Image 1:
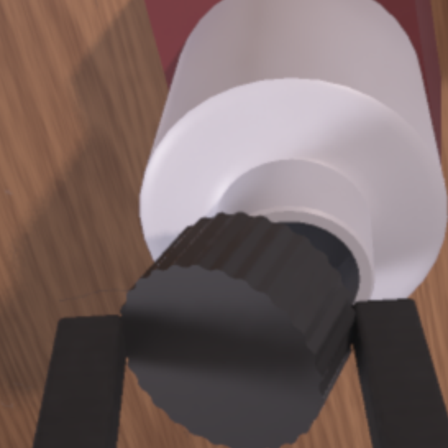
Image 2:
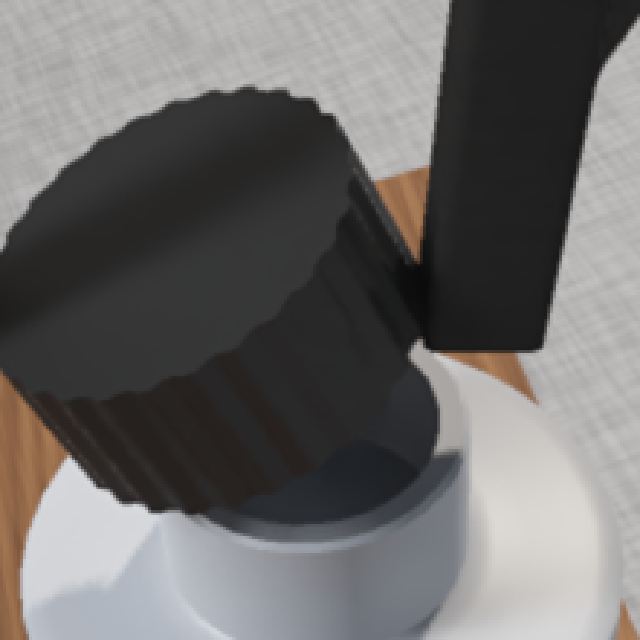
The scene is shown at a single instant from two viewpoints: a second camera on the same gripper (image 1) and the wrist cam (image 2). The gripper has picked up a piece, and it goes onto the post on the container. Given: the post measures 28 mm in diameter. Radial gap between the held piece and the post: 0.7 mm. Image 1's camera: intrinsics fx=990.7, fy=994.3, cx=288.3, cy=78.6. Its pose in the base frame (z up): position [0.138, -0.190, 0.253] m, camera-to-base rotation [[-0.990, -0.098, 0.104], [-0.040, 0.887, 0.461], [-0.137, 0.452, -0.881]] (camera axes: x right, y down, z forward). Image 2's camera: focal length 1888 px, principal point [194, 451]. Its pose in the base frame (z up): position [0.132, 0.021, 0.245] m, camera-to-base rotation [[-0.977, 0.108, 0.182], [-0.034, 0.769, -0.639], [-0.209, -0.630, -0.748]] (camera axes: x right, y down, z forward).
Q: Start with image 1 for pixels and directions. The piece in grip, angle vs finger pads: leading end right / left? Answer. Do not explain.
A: Right
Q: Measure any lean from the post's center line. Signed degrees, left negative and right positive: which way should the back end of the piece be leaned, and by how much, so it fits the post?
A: +20.9°
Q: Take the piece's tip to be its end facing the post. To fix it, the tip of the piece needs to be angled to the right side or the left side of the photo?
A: It needs to be angled to the left side.
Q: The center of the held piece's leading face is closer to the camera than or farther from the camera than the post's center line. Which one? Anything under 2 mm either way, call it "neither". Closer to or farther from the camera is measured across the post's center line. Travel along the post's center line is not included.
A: neither
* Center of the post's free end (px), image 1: [290, 279]
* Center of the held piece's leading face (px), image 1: [257, 302]
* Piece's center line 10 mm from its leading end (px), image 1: [230, 341]
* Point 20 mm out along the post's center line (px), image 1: [287, 363]
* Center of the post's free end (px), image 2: [306, 421]
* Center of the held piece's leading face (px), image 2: [241, 354]
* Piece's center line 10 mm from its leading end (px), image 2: [187, 275]
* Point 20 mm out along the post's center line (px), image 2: [292, 250]
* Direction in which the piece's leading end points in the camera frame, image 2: [0.45, 0.60, 0.66]
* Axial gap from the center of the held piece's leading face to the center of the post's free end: 7.6 mm
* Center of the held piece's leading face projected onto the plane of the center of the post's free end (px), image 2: [248, 415]
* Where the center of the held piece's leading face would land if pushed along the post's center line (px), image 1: [260, 273]
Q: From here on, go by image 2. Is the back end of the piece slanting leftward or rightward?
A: It slants leftward.
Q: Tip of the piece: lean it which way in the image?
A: Left
